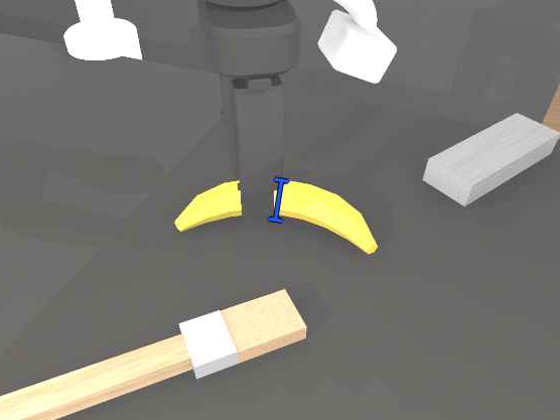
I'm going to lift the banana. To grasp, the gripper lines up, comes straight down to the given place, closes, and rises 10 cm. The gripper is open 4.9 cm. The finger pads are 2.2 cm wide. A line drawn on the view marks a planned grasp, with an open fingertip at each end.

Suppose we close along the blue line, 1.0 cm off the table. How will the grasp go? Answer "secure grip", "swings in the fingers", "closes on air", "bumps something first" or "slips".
secure grip
